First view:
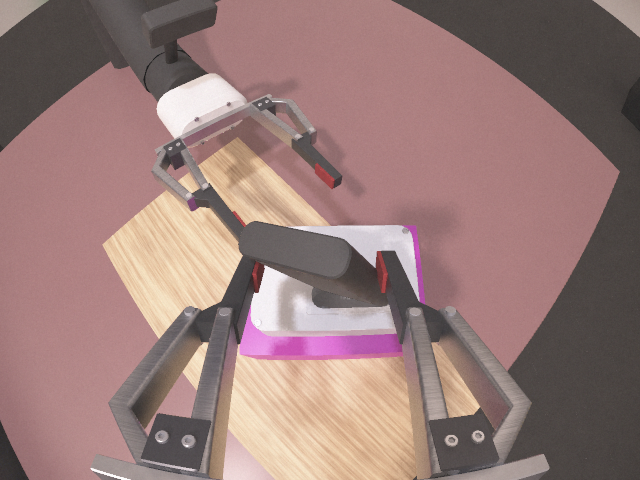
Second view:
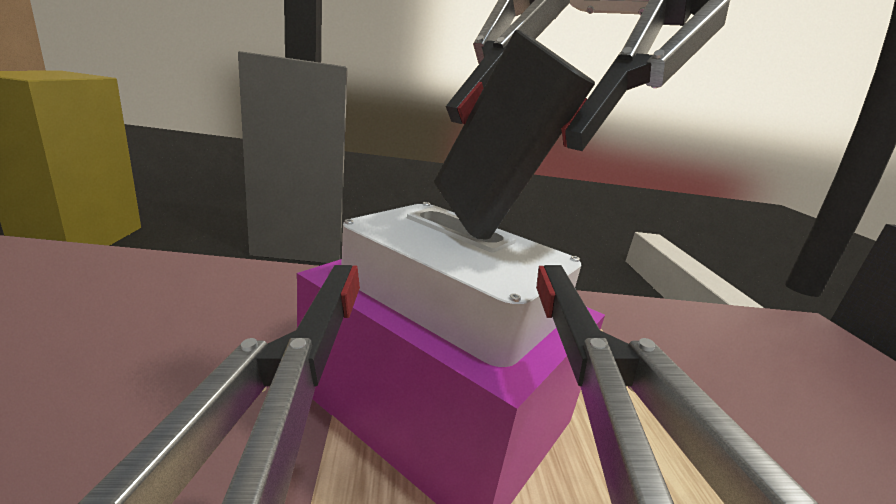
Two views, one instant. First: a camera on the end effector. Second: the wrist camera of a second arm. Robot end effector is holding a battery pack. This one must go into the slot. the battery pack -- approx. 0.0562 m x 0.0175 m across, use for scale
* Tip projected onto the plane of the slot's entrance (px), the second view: (457, 227)
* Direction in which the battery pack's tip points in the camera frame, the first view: [0.38, 0.29, 0.88]
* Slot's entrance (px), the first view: (352, 294)
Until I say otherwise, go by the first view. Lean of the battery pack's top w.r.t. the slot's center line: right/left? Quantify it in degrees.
22° left
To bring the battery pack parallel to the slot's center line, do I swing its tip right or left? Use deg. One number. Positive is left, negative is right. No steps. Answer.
+22
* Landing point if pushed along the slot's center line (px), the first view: (351, 290)
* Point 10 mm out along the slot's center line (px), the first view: (354, 291)
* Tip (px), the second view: (460, 208)
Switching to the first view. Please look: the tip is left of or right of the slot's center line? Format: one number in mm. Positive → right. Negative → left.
-0.7
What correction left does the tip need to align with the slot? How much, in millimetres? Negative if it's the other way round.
-0.7
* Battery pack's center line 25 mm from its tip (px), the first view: (341, 278)
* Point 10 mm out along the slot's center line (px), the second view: (462, 210)
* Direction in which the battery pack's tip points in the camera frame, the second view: [-0.45, 0.73, 0.52]
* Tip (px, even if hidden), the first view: (353, 285)
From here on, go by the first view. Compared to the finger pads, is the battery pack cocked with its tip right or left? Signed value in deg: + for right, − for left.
+22
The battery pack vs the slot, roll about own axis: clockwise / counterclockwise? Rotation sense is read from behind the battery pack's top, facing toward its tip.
Clockwise
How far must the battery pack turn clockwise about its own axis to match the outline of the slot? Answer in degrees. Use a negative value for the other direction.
-20
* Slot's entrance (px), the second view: (460, 225)
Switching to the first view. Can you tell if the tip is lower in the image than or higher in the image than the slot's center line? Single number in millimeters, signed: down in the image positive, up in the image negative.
-3.2
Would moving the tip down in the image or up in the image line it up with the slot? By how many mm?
3.2 mm down
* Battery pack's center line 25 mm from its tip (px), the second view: (481, 173)
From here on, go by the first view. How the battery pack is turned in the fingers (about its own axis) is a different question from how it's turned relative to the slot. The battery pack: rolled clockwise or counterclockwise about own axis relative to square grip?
Clockwise
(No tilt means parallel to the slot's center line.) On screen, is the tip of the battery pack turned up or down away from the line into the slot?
up
